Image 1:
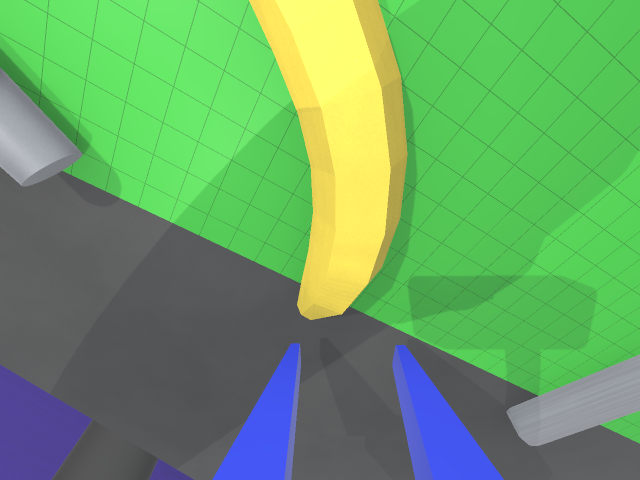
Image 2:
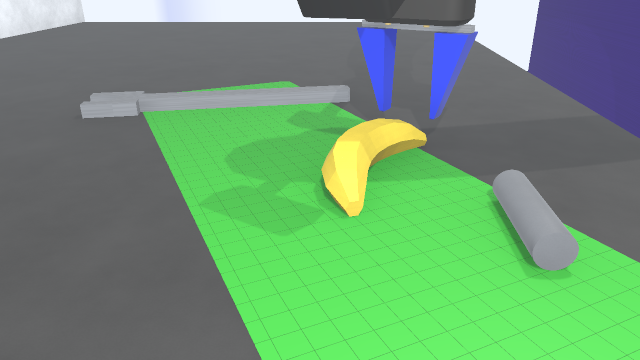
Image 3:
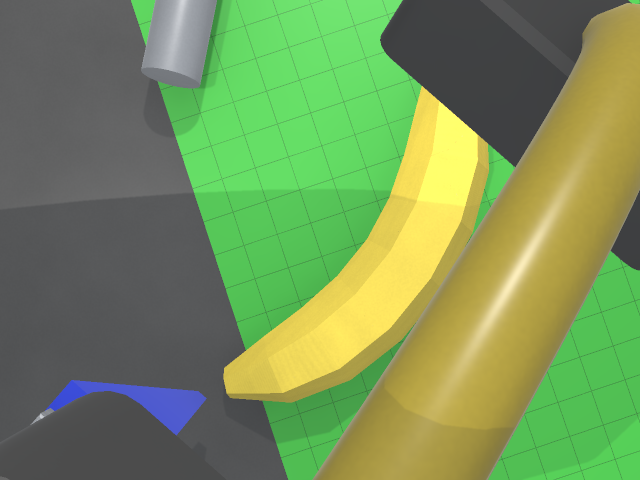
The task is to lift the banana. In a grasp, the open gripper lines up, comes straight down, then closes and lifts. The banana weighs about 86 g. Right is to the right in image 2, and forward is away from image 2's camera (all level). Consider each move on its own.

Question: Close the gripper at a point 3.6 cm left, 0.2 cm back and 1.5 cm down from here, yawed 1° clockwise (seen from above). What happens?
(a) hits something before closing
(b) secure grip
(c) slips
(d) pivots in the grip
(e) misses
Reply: a

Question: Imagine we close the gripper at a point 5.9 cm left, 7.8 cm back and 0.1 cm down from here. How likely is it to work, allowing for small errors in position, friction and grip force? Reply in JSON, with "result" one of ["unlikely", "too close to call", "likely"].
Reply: {"result": "too close to call"}

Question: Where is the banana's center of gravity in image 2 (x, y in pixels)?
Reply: (365, 152)
